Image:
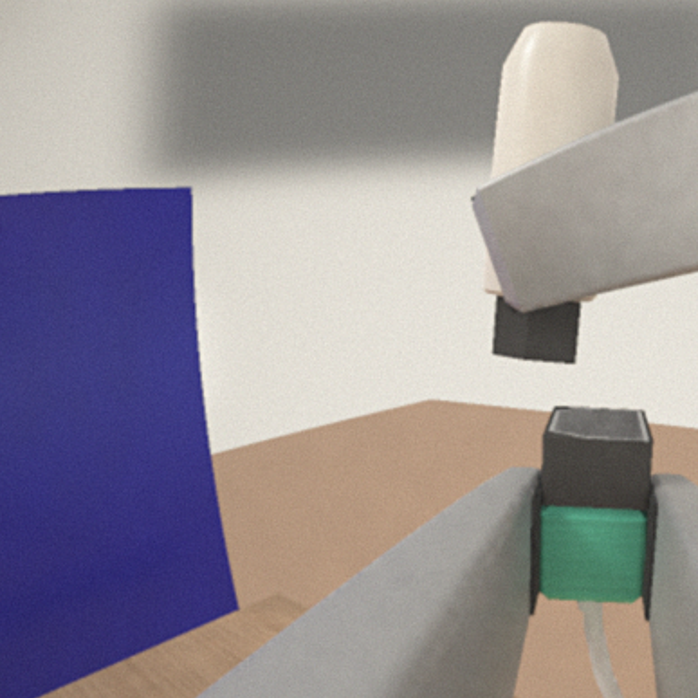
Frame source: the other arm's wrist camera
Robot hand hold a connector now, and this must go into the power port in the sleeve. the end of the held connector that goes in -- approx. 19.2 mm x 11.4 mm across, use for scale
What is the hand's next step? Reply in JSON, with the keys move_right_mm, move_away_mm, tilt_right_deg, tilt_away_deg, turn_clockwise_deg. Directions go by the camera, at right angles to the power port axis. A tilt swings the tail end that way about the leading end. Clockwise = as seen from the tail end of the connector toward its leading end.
{"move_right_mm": 9.6, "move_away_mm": -2.7, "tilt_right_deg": -3, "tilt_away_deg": 2, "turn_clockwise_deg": 4}
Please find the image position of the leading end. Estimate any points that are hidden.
(534, 351)
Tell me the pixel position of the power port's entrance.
(598, 421)
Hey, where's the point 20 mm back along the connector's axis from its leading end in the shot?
(546, 214)
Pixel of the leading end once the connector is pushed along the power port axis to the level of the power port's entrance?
(533, 416)
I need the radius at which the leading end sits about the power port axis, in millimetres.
10.0
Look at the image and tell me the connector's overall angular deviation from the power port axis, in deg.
3.5
